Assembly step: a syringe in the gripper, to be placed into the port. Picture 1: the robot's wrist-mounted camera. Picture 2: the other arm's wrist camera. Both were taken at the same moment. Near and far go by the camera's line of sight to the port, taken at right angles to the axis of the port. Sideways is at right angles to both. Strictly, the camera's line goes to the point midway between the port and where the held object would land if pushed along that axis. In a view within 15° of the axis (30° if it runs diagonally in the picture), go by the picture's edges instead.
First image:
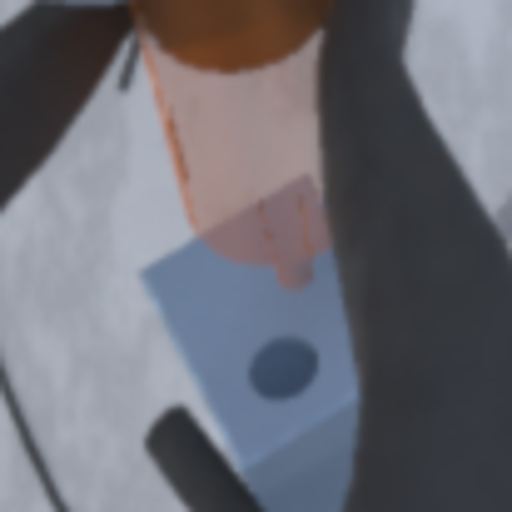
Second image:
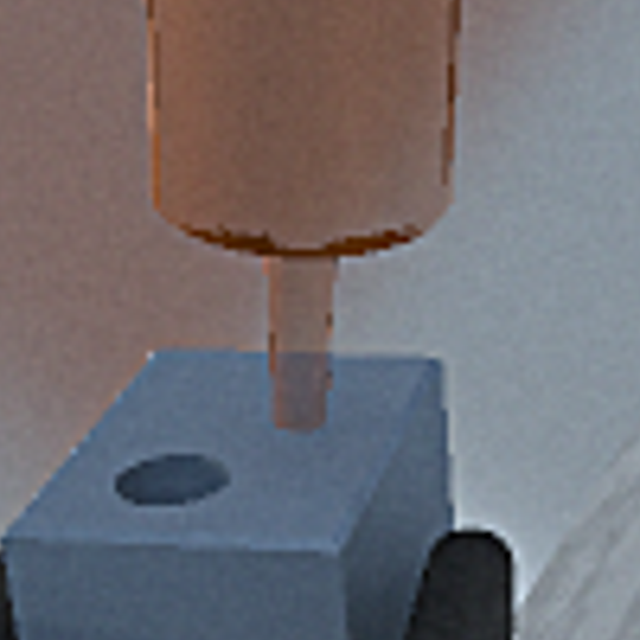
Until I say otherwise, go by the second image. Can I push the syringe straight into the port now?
Not yet. Swing the syringe's tail end 5 degrees to the left and 7 degrees further from the camera, pivoting on its leading end. Shift the syringe 0.009 m to the left and 0.006 m nearer to the camera. Then push it straight in.
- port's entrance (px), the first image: [283, 367]
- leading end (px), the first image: [296, 275]
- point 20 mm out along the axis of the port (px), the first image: [229, 264]
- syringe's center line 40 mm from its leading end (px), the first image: [248, 41]
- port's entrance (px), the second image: [172, 479]
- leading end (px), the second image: [299, 418]
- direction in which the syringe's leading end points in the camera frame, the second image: [-0.09, 0.86, 0.51]
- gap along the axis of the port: 0.000 m
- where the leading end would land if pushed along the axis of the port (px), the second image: [299, 423]
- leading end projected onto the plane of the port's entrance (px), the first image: [297, 277]
